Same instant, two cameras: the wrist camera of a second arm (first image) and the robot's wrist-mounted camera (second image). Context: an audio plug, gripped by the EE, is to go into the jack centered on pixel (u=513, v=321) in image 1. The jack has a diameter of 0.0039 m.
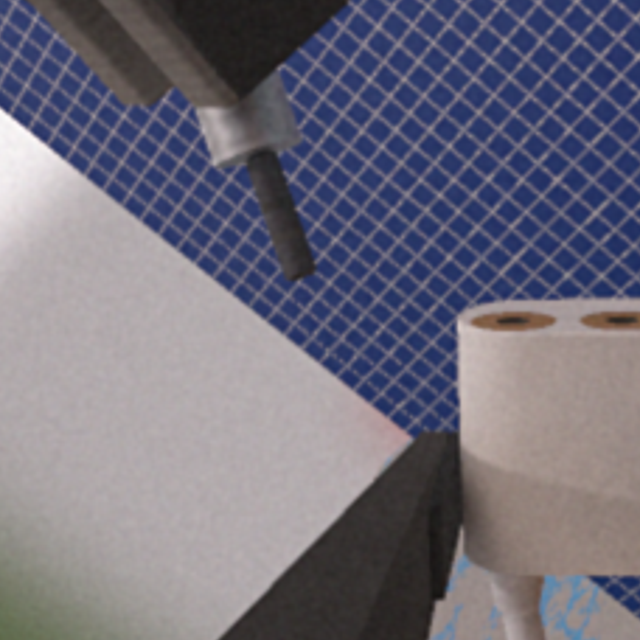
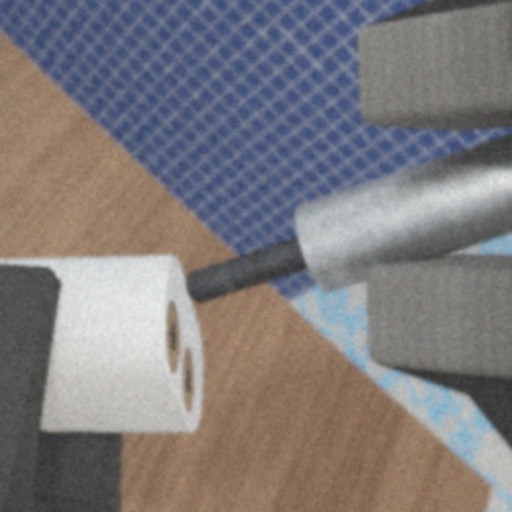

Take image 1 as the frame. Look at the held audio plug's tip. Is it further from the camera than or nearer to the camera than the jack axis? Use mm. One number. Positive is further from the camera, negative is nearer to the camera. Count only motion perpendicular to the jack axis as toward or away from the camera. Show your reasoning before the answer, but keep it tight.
Image 1: tip at (302, 278), jack at (513, 321)
Image 2: tip at (190, 289), jack at (172, 336)
Let g be the gap along the axis, d the offset away from image 1's camera, and s the offset to the right in image 1
s ≈ -22.6 mm
In image 1 it looks 5.0 mm out along the axis: 0.98 g + 0.22 d + 0.02 s = 5.0
In image 2 it looks -5.0 mm across the axis (down is positive): -0.93 d + 0.36 s = -5.0
Solving: g = 6.3 mm, d = -3.4 mm
=> -3.4
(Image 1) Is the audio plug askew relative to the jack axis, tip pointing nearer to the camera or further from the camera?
Nearer
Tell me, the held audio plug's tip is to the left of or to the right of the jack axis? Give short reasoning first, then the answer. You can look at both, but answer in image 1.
Tip at (302, 278), jack at (513, 321)
Gap along the axis ≈ 6.4 mm
Pushed straight in, it lands at (305, 337)
Its miss has a component of 208.6 px to the left
Scale that way ≈ 9.24 px/mm
Offset = 208.6 / 9.24 = 22.6 mm
=> Left
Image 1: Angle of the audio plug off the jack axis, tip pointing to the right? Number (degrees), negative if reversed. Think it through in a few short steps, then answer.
Tip at (302, 278)
10 mm back along its center line: (271, 189)
If it were straight, that would be at (299, 184)
The difference has a component of 29.5 px to the left
At about 9.75 px/mm, that's 29.5 / 9.75 = 3.0 mm
Its rear end leans asin(3.0 / 10) = 17° that way, so its tip points to the right
=> 17
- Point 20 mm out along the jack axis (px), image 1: (510, 143)
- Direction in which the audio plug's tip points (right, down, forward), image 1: [0.33, 0.94, -0.01]
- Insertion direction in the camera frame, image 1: [0.01, 1.00, 0.10]
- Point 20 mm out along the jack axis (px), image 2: (325, 333)
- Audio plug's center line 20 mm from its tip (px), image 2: (368, 231)
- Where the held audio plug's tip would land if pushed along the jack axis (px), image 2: (132, 290)
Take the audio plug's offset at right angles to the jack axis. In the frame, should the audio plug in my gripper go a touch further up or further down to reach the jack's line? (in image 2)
down
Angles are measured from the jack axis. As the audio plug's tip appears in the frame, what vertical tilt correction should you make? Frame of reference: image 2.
Tip tilted up
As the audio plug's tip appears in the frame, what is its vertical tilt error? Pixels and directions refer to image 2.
Tip tilted down
